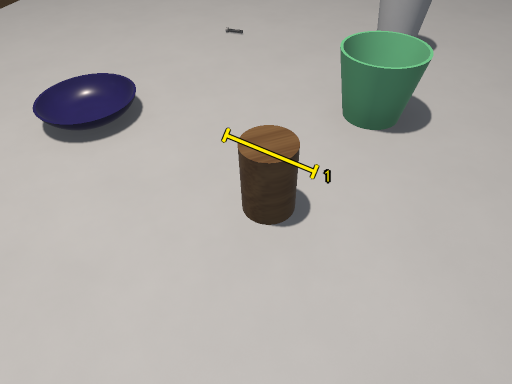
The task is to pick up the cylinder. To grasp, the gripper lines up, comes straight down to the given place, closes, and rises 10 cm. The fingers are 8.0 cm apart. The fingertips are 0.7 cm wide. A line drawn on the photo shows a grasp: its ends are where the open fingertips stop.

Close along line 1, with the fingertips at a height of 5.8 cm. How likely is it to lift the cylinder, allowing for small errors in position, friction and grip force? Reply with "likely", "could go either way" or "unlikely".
likely

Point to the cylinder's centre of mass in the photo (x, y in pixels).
(268, 176)
